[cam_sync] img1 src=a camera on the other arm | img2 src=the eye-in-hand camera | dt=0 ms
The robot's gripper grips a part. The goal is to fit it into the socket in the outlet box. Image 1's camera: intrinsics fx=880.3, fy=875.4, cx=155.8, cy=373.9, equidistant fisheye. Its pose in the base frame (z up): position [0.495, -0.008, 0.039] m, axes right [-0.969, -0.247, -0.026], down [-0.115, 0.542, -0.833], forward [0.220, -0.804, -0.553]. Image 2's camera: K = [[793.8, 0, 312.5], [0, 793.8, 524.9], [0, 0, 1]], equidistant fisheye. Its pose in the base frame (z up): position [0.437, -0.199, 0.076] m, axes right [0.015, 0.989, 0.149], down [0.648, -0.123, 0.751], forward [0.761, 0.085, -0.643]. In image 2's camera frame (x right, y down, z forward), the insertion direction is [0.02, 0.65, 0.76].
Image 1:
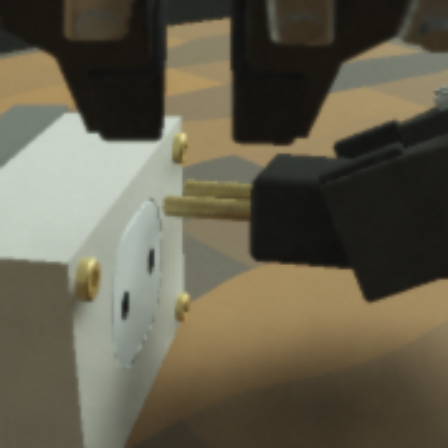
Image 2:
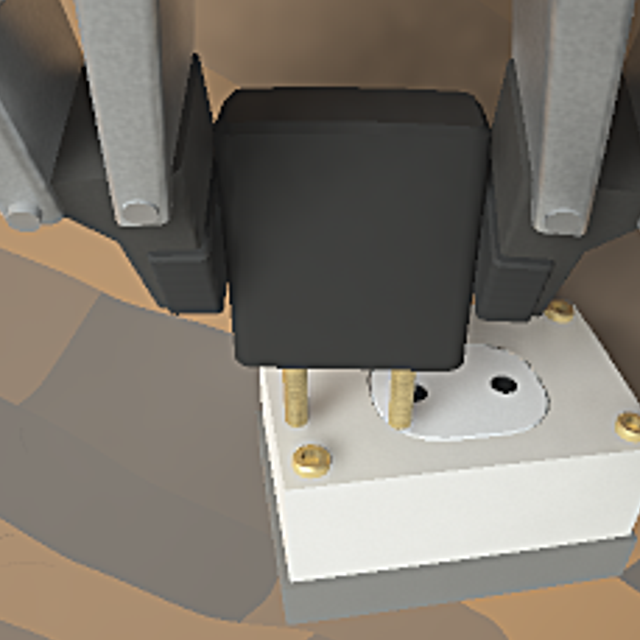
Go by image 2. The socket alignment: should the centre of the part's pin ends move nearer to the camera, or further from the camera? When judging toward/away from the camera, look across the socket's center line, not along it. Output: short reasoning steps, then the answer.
Image 2: tip at (348, 422), socket at (459, 388)
Image 1: tip at (175, 197), socket at (138, 282)
Let g be the gap along the axis, d the offset away from image 2's camera, and s the offset to the right in image 2
s ≈ -20.7 mm
In image 2 it looks -9.1 mm out along the axis: 0.78 g + 0.63 d + 0.05 s = -9.1
In image 1 it looks -18.9 mm across the axis (down is positive): 0.98 d + 0.21 s = -18.9
Solving: g = 1.7 mm, d = -14.8 mm
So: further

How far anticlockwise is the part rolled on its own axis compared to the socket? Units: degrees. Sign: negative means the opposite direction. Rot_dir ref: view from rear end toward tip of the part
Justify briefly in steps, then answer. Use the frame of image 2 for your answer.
Across its tip, its midline runs from (285, 421) to (410, 423)
Matched to the socket, that would run from (286, 429) to (409, 415)
So it's rolled about 11° clockwise
So: -11

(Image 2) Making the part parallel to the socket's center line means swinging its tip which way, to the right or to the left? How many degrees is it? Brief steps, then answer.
Tip at (348, 422)
50 mm back along its center line: (352, 174)
If it were straight, that would be at (352, 171)
The difference has a component of 0.2 px to the right
At about 6.86 px/mm, that's 0.2 / 6.86 = 0.0 mm
Its rear end leans asin(0.0 / 50) = 0° that way
So: 0°
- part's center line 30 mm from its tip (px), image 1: (316, 206)
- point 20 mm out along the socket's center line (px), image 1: (241, 292)
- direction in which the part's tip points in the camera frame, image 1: [-0.97, -0.10, 0.22]
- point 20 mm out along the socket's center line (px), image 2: (470, 305)
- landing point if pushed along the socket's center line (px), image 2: (348, 428)
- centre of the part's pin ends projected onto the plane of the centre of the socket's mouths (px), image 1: (167, 196)

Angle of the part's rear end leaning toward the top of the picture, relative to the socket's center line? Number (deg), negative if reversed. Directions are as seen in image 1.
1

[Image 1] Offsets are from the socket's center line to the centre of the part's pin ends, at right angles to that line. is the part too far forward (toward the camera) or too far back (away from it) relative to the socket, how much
too far back, 18.2 mm

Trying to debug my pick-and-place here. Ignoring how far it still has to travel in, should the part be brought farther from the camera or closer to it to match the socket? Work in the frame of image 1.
Closer
